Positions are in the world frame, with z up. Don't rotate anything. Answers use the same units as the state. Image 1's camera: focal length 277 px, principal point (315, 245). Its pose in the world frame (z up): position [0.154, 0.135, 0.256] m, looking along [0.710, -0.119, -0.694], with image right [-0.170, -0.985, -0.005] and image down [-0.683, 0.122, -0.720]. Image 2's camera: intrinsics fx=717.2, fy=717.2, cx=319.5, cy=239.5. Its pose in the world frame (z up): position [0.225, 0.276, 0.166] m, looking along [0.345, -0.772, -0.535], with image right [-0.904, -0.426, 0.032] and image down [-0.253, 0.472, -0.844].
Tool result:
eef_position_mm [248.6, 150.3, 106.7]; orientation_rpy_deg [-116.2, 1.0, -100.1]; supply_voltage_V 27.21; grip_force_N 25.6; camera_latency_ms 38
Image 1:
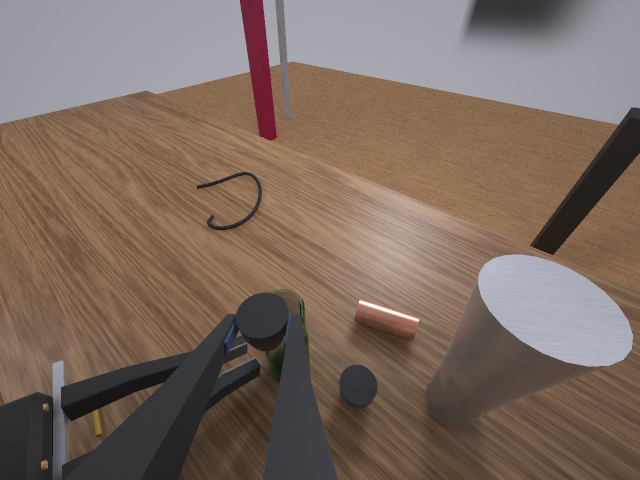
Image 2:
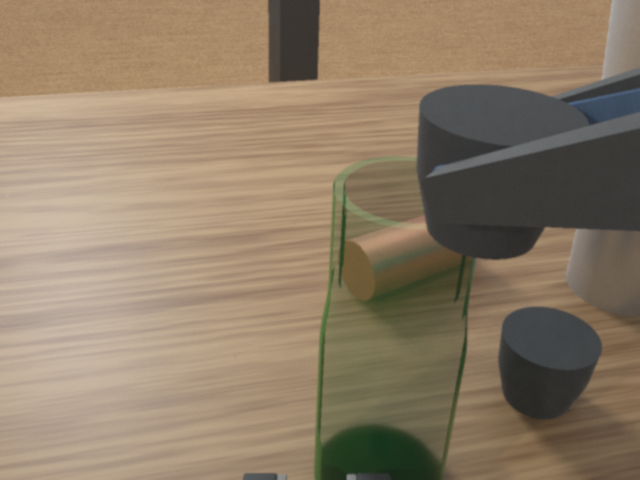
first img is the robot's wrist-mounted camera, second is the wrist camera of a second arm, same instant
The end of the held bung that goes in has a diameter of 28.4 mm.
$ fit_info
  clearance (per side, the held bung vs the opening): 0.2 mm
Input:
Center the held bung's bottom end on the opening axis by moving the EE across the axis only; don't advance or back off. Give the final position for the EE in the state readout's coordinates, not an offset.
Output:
[267.0, 140.3, 106.7]
